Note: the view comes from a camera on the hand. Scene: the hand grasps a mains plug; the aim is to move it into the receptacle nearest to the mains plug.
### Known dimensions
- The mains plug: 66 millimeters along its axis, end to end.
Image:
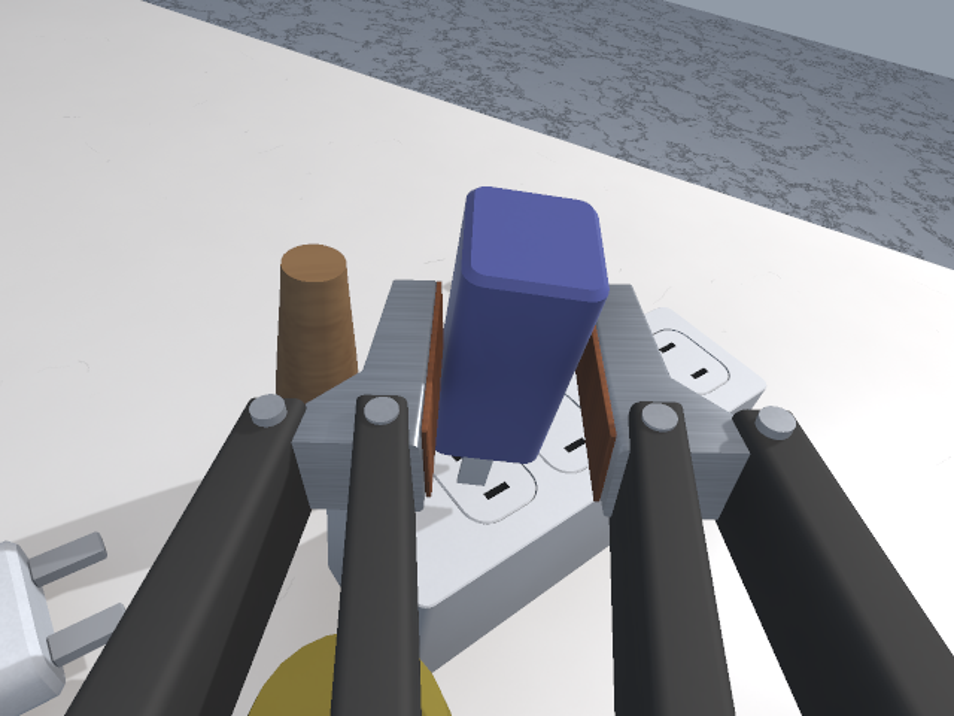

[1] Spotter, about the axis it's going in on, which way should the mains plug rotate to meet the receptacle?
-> Counterclockwise

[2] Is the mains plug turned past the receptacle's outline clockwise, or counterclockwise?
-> clockwise

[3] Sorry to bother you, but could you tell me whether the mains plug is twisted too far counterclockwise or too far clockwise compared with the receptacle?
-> Clockwise

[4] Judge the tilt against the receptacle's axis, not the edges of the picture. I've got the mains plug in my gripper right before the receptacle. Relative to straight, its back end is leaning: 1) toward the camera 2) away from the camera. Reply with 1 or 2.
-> 1

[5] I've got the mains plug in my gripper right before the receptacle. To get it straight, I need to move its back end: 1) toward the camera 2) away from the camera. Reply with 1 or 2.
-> 2

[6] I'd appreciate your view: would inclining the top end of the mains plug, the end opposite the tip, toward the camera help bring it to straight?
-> No

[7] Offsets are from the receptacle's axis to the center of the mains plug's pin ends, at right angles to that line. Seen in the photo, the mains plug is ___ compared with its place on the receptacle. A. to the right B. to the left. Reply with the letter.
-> B

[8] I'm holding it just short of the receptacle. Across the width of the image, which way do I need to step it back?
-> To the right.

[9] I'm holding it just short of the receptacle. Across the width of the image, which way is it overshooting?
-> To the left.

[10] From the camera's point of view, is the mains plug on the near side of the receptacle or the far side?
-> The near side.

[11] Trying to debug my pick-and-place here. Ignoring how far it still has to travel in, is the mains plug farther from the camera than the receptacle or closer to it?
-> Closer
